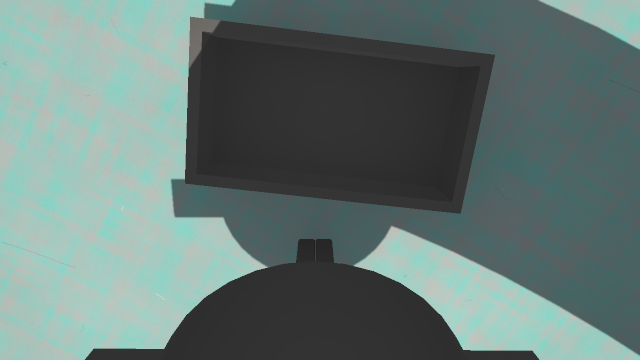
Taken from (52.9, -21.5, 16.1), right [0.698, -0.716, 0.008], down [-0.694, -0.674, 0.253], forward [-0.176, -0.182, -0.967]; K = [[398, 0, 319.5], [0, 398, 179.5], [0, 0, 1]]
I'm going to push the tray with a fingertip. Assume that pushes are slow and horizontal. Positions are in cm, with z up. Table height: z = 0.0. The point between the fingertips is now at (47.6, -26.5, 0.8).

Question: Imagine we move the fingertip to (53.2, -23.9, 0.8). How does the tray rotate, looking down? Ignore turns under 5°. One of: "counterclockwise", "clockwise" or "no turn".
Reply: counterclockwise
